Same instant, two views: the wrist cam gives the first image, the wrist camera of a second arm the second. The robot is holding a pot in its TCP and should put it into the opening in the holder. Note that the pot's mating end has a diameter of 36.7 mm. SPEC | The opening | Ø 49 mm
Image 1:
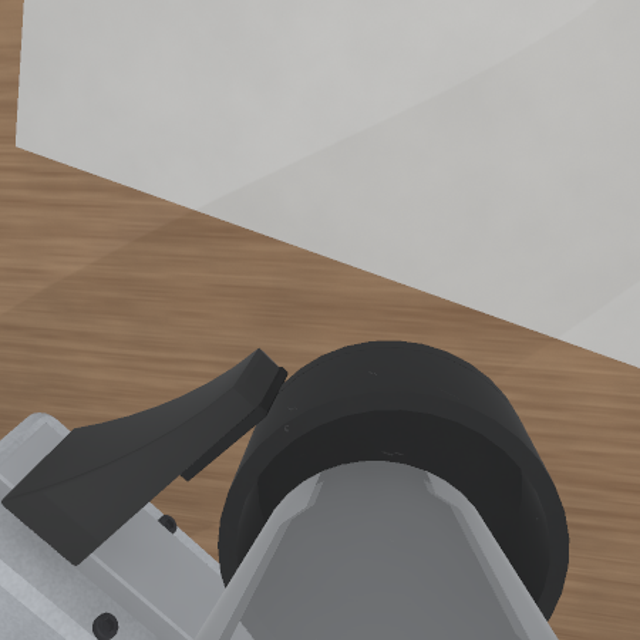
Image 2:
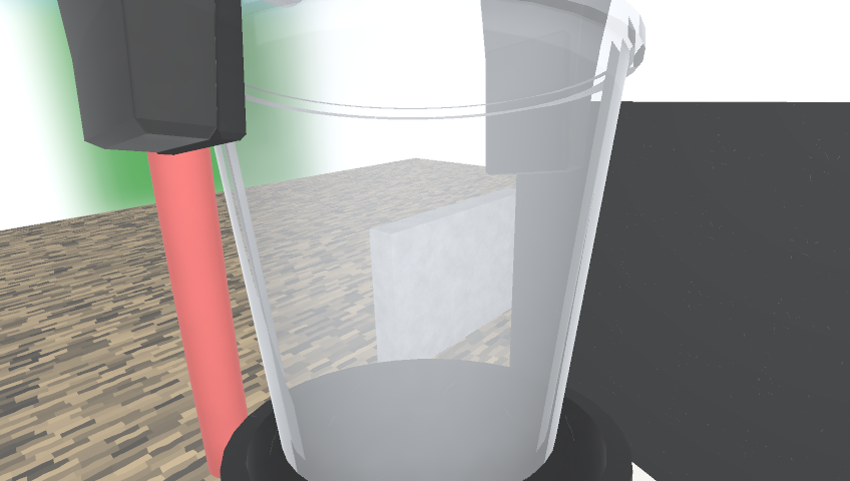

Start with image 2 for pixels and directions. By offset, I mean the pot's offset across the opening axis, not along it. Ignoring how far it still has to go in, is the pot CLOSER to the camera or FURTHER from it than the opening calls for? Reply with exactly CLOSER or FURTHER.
CLOSER
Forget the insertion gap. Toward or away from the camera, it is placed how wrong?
Too much toward the camera
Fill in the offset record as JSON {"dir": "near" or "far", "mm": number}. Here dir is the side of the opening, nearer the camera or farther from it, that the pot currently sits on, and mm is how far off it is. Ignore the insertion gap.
{"dir": "near", "mm": 2.6}
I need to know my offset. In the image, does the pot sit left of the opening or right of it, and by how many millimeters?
Left of it, 1.0 mm
